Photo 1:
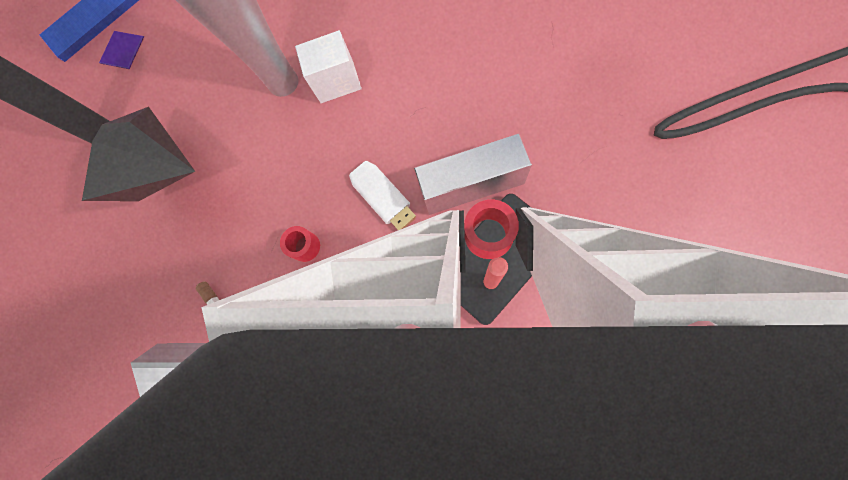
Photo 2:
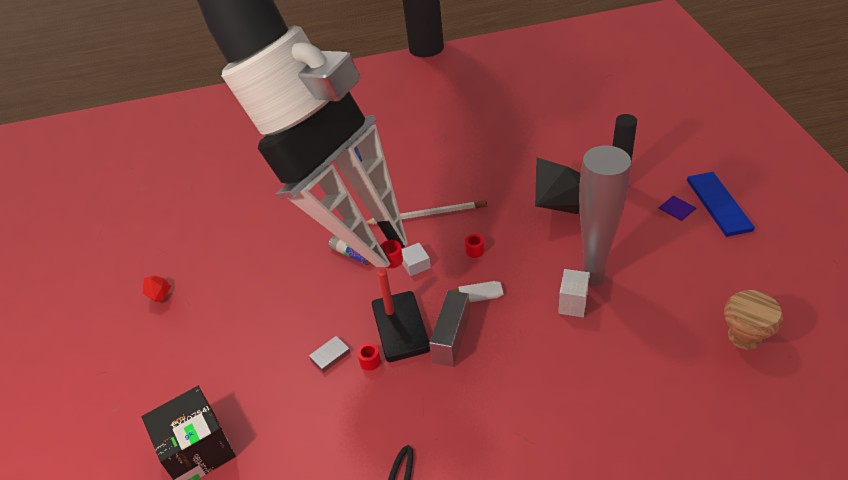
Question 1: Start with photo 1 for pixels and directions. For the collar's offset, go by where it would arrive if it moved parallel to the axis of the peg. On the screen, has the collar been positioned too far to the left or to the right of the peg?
It has been positioned too far to the left.
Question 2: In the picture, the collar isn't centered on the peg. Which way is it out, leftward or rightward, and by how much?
Leftward, 4.5 mm
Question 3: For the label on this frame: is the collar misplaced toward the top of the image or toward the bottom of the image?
Top
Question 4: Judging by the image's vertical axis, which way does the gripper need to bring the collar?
Down
